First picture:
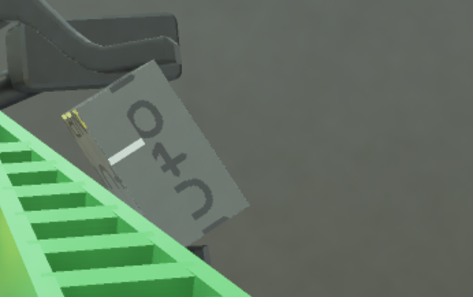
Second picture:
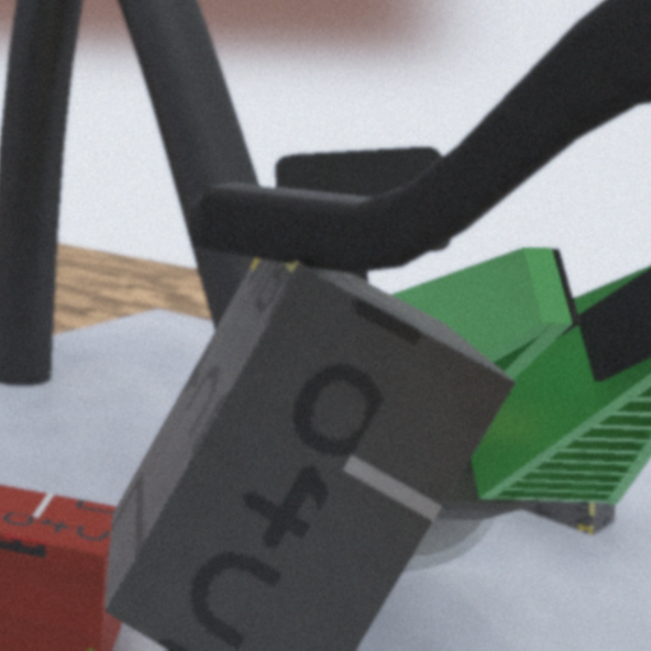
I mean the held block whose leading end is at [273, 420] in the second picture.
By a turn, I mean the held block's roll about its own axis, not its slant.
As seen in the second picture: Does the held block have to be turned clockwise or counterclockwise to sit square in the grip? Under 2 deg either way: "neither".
Counterclockwise

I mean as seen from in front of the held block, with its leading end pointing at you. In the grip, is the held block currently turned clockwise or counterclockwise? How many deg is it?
Counterclockwise, 25.8 deg

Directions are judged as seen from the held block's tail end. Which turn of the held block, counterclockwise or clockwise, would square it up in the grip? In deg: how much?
Counterclockwise, 25.8 deg
